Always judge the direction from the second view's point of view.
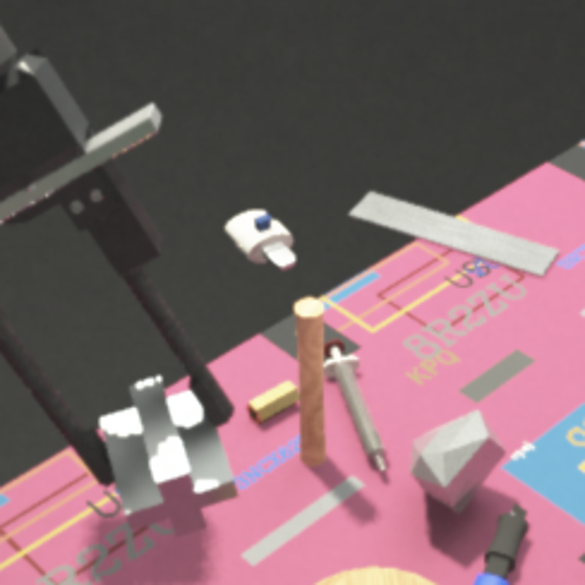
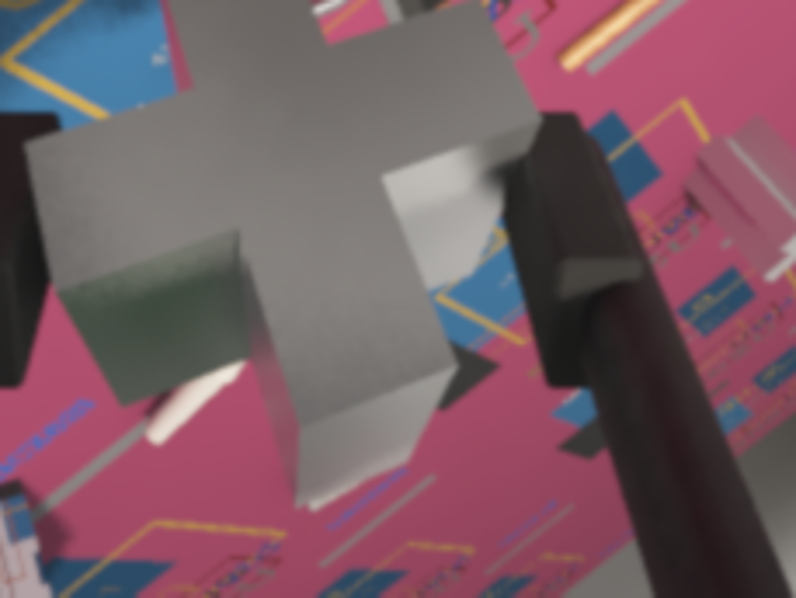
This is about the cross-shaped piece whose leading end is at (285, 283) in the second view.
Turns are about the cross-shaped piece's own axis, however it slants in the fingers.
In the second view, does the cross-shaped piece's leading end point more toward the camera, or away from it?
away
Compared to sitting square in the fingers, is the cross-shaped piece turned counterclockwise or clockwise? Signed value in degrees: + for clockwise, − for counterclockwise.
-19.2
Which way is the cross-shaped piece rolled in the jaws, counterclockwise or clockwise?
counterclockwise
